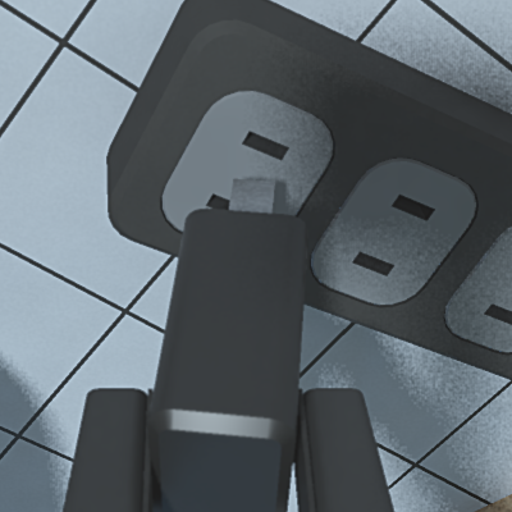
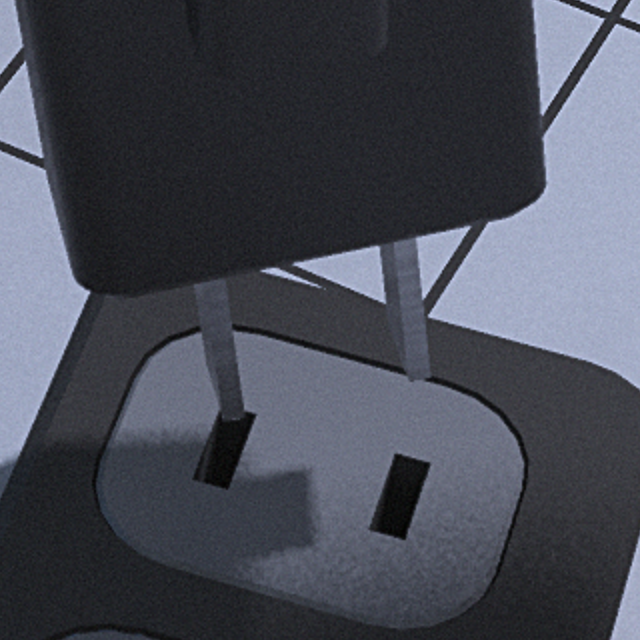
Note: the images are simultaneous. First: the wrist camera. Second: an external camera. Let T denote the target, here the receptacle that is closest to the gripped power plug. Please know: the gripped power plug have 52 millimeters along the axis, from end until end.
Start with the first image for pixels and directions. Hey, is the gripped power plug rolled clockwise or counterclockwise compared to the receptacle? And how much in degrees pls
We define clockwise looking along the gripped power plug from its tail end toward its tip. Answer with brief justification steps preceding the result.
Across its tip, its midline runs from (232, 211) to (272, 214)
Matched to the receptacle, that would run from (235, 204) to (270, 221)
So it's rolled about 27° counterclockwise
Answer: Counterclockwise, 27°

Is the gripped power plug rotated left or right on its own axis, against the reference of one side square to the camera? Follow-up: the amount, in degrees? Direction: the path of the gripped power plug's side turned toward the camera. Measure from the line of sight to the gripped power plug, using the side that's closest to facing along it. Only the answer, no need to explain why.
Left, 3°

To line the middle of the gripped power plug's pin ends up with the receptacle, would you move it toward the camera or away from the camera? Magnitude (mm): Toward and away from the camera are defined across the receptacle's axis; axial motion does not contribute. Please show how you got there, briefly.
The first image: tip at (252, 213), receptacle at (246, 177)
The second image: tip at (318, 375), receptacle at (312, 471)
Let g be the gap along the axis, d the offset away from the first image's camera, and s the offset to the right in the first image
s ≈ -0.4 mm
In the first image it looks 5.6 mm out along the axis: 0.52 g + 0.86 d = 5.6
In the second image it looks 6.5 mm out along the axis: 0.65 g - 0.41 d - 0.64 s = 6.5
Solving: g = 9.9 mm, d = 0.5 mm
Answer: Toward, 0.5 mm

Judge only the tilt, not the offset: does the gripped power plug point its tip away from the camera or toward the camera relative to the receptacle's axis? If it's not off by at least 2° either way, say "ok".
Toward
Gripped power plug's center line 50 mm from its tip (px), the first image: (219, 488)
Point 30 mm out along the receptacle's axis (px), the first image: (273, 285)
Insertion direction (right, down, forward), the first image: [-0.08, -0.58, 0.81]
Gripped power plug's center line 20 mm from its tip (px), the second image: (286, 134)
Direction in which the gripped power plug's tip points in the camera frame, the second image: [0.14, 0.75, 0.64]
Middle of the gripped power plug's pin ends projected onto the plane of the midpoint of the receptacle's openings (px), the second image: (301, 468)
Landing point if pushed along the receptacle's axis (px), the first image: (245, 180)

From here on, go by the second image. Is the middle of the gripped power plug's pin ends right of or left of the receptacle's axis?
Left

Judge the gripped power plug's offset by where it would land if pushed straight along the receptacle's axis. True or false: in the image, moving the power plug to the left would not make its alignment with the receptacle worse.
False
